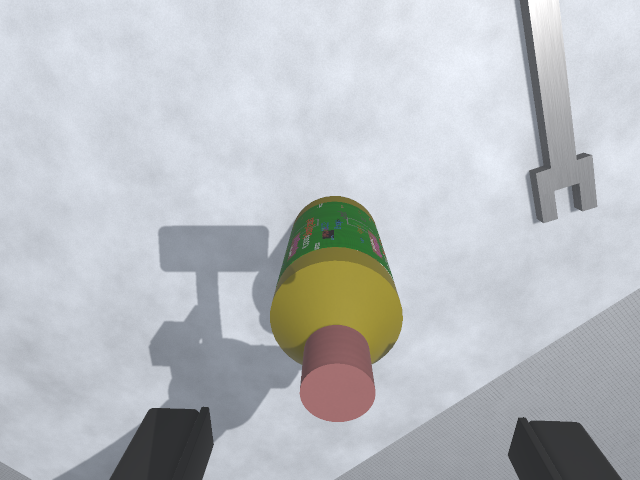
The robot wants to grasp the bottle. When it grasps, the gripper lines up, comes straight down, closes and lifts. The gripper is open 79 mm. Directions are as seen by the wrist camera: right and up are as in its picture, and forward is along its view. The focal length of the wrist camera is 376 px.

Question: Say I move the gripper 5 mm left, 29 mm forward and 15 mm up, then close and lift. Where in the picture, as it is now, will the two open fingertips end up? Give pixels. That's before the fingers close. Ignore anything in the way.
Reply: (220, 341) and (452, 347)

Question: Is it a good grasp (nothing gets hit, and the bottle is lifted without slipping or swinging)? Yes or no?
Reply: No

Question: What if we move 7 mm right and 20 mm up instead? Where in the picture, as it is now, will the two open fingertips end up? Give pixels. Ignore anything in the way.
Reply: (236, 351) and (537, 360)

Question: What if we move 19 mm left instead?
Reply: (138, 425) and (437, 435)
